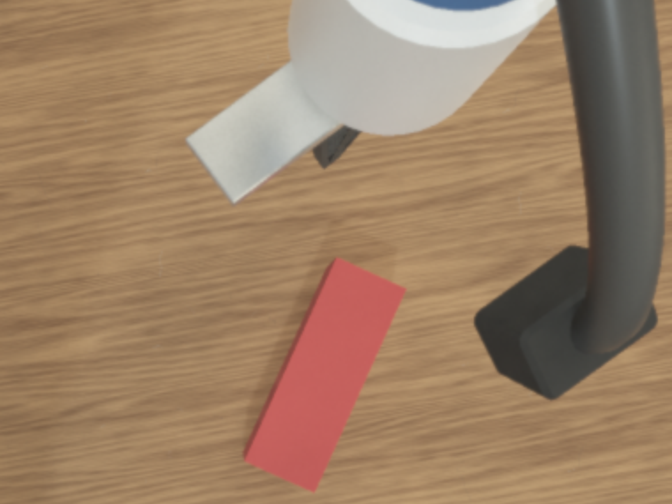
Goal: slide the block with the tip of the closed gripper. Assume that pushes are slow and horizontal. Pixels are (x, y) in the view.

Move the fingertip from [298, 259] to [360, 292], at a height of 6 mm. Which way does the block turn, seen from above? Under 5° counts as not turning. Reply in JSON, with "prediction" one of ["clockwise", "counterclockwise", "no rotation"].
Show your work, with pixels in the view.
In the view, it goes mostly right.
The center of mass is at [320, 374].
The push's line passes above the center of mass.
Pushing right, above the center of mass, turns it clockwise.
Answer: {"prediction": "clockwise"}
